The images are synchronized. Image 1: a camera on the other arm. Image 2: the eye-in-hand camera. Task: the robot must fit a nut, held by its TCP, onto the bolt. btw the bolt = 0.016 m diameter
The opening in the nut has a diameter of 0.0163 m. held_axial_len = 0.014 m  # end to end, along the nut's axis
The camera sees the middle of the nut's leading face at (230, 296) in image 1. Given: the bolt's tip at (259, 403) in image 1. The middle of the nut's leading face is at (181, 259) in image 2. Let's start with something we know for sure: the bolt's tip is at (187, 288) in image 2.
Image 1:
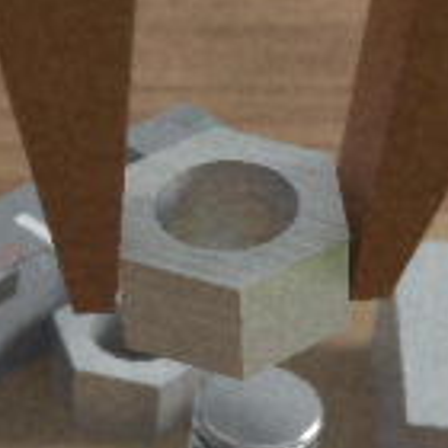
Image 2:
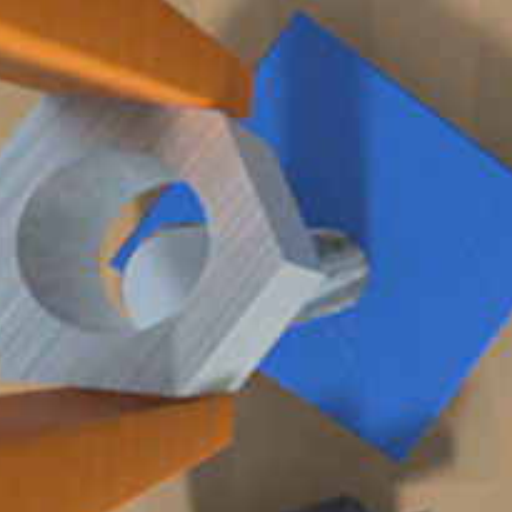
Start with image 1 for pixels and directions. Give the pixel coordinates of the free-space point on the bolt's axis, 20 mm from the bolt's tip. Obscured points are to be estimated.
(277, 271)
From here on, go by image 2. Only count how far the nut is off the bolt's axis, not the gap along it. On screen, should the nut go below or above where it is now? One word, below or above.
below
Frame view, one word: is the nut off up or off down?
up
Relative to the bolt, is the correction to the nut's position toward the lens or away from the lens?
Away from the lens
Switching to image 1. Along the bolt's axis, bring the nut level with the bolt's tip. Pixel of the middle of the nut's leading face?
(220, 379)
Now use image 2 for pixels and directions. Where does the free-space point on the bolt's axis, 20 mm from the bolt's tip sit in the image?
(97, 300)
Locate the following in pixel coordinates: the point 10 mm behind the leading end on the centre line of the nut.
(133, 247)
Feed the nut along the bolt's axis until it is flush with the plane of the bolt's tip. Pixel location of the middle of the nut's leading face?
(228, 257)
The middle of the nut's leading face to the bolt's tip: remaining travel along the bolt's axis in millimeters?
12.8 mm
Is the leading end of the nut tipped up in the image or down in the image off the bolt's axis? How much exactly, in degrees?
8° down
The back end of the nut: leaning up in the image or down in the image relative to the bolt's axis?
Up
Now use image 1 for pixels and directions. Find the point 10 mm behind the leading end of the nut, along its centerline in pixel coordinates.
(227, 229)
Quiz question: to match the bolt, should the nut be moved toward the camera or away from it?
Toward it
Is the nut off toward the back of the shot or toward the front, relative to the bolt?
Toward the back
